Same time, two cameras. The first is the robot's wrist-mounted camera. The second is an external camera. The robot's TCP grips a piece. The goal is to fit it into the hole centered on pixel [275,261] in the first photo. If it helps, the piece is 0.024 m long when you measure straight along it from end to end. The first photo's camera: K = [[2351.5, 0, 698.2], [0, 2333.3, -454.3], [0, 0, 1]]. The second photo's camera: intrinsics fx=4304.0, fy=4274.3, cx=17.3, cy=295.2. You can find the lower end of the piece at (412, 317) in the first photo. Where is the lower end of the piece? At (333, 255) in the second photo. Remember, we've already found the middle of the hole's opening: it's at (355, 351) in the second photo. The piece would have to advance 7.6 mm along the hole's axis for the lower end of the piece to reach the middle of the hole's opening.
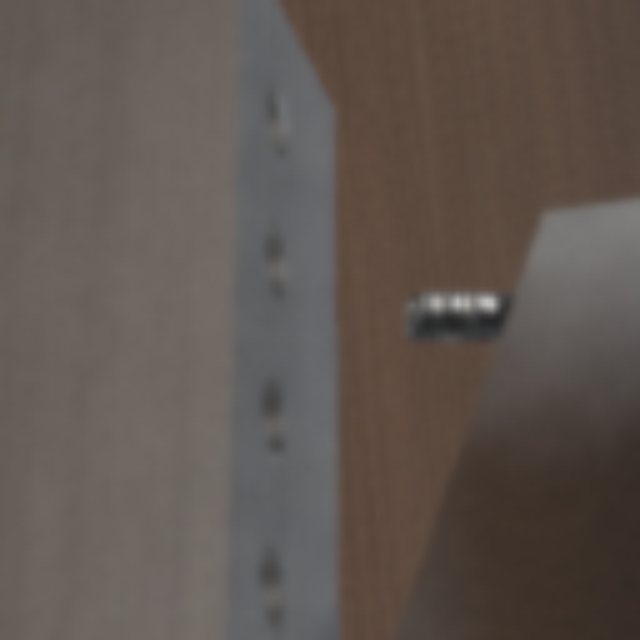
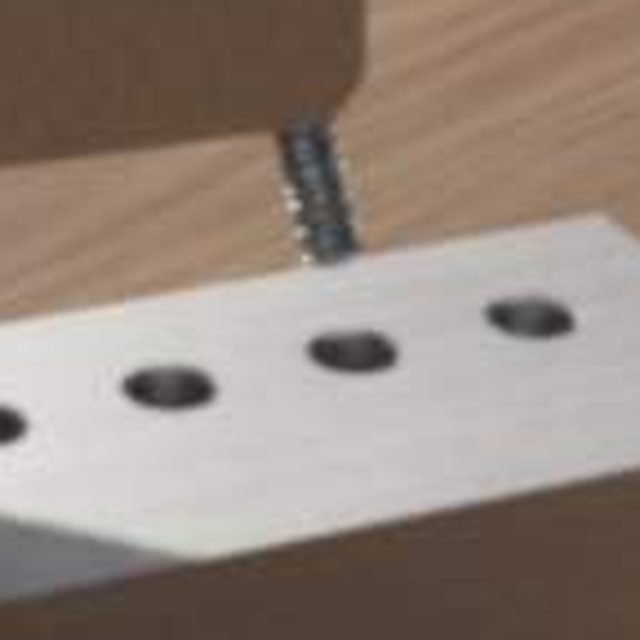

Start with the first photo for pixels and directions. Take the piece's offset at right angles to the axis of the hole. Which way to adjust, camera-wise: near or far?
Near.
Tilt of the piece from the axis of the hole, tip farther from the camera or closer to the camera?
Farther
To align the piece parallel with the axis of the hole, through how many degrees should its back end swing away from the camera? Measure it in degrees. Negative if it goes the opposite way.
+12
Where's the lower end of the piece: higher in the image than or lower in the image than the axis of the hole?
Lower
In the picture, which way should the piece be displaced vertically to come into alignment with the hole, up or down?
Up
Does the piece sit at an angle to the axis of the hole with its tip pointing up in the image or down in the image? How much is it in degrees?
8 degrees up
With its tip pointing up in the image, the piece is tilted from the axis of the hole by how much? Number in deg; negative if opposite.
+8
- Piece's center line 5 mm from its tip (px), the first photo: (488, 317)
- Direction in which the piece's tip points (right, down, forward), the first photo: [-0.96, 0.09, 0.26]
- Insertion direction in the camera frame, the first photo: [-0.98, 0.17, 0.02]
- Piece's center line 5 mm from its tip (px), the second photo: (310, 161)
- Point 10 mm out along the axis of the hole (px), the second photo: (363, 167)
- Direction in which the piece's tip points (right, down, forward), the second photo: [0.25, 0.88, 0.42]
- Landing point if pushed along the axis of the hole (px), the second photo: (328, 397)
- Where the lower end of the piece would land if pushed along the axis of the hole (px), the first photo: (291, 338)
